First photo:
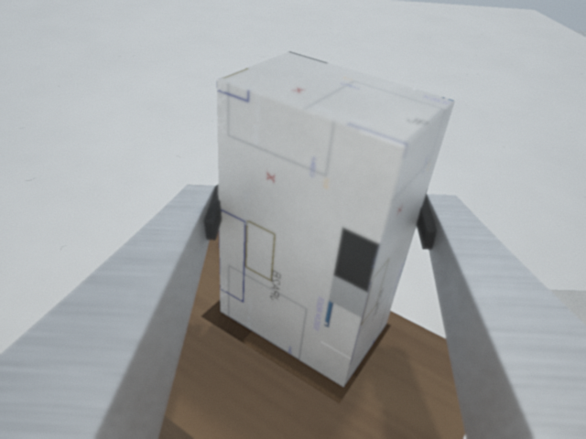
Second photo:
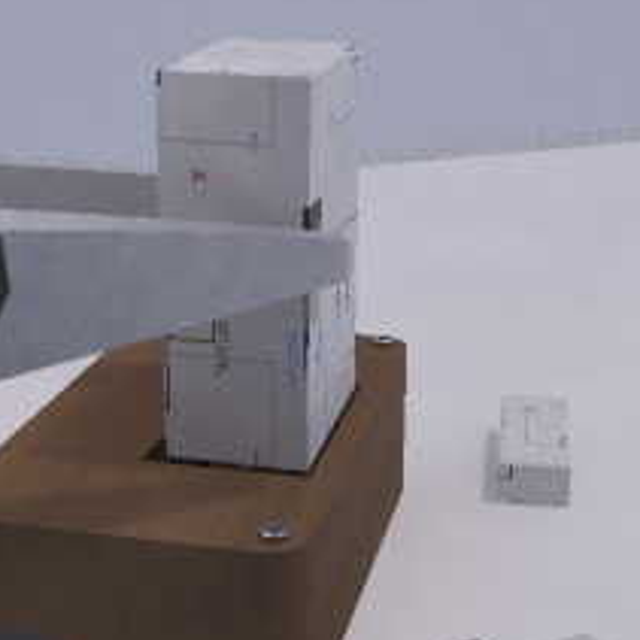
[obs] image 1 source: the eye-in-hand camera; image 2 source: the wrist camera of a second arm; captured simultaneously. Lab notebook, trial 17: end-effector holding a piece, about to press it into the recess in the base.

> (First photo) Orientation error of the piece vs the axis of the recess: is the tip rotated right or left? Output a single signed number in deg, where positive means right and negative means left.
0

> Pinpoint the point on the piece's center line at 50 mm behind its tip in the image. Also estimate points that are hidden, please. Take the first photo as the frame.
(325, 169)

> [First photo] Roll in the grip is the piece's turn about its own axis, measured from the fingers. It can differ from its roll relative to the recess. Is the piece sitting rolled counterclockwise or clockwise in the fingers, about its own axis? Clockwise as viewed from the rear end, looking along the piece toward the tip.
clockwise

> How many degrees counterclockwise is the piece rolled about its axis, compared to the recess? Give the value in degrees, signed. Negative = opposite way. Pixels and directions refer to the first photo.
0

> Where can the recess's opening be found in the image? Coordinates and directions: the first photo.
(296, 320)

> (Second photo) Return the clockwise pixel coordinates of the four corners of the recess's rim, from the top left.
(216, 372), (361, 385), (310, 478), (141, 460)

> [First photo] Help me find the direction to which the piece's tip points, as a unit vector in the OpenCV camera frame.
[-0.08, 0.79, 0.60]

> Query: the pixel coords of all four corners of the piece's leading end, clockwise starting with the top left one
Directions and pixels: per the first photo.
(220, 311), (273, 263), (386, 323), (343, 387)

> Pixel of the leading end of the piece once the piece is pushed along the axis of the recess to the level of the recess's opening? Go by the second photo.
(266, 423)

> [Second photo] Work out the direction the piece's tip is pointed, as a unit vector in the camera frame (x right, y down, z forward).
[-0.01, 0.94, 0.34]

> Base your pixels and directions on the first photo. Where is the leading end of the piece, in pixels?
(303, 317)

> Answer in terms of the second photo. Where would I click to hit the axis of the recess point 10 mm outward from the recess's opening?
(258, 371)

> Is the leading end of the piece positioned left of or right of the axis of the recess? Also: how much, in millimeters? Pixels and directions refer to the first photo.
right, 2 mm

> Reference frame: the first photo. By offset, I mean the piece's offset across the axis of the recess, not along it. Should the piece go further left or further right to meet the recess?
left

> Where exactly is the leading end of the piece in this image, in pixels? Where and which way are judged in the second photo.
(266, 420)

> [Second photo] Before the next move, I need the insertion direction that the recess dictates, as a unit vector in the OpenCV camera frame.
[-0.01, 0.94, 0.33]

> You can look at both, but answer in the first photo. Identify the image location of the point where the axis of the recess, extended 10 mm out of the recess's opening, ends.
(299, 296)

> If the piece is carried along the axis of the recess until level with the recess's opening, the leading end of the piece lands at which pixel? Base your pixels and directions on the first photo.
(303, 319)

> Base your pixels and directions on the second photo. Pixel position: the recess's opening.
(258, 420)

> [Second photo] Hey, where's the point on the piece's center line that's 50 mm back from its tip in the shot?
(265, 161)
